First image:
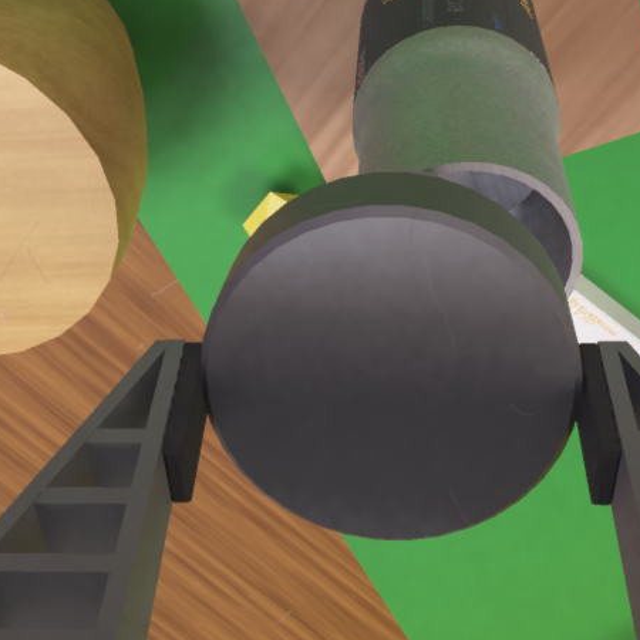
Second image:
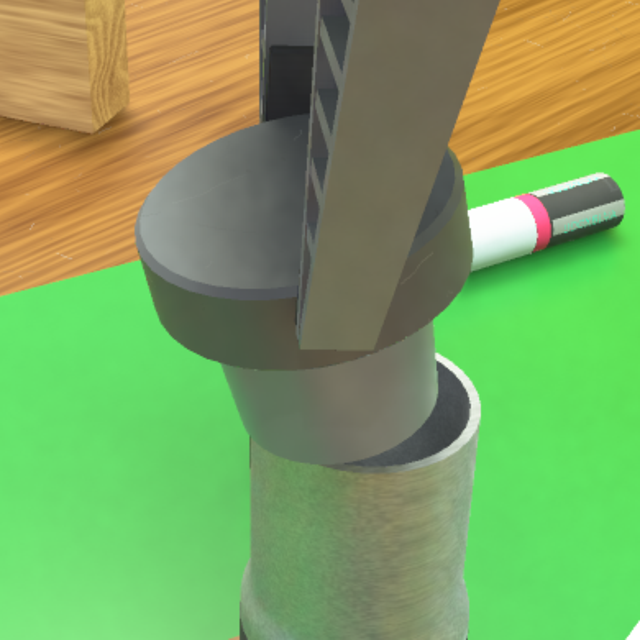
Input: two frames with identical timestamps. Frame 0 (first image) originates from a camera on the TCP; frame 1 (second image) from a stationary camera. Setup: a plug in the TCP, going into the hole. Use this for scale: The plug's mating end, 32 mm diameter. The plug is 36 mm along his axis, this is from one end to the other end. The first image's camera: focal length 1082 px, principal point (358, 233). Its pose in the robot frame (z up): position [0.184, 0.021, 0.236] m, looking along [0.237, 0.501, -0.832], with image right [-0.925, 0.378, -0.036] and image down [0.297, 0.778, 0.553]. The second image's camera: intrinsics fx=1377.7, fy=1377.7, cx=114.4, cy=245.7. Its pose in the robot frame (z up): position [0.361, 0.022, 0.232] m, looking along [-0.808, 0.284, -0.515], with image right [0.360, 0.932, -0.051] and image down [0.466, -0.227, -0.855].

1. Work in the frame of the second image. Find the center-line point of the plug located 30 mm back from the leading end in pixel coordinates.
(301, 230)
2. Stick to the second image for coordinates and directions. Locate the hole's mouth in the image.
(363, 398)
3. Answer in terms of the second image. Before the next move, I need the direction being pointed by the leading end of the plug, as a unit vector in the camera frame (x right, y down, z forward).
[0.25, 0.81, 0.53]
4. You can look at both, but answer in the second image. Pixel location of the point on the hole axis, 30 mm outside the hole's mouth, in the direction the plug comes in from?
(372, 236)
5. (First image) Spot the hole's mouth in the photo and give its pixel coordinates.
(466, 261)
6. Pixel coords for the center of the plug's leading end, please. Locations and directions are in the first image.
(400, 263)
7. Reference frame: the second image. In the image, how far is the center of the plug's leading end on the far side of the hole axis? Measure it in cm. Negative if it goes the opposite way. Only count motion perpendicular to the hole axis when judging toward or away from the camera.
-1.13
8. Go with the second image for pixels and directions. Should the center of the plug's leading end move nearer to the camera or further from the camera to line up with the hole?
Further
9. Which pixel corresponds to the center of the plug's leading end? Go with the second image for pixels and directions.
(337, 394)
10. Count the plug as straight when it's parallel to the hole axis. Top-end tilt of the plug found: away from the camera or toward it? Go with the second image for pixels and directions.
The top end is tilted 4° toward the camera.
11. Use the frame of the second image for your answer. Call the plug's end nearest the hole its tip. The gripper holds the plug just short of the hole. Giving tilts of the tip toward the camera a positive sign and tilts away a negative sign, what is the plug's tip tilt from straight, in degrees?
-4°
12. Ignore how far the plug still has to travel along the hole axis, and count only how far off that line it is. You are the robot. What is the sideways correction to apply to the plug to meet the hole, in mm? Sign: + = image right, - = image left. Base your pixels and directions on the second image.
+4.1 mm
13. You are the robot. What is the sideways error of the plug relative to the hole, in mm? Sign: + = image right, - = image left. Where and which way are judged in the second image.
-4.1 mm
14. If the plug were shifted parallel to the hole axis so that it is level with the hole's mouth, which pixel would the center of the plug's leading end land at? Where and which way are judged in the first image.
(400, 229)
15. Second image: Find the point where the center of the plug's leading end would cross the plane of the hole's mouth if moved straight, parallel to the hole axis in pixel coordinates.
(335, 442)
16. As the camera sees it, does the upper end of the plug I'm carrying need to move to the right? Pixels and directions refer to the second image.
Yes
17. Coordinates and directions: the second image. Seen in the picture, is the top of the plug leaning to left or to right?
left
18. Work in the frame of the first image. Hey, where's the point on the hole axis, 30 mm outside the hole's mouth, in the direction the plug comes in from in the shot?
(477, 390)
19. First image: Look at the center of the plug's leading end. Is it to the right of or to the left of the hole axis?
Left
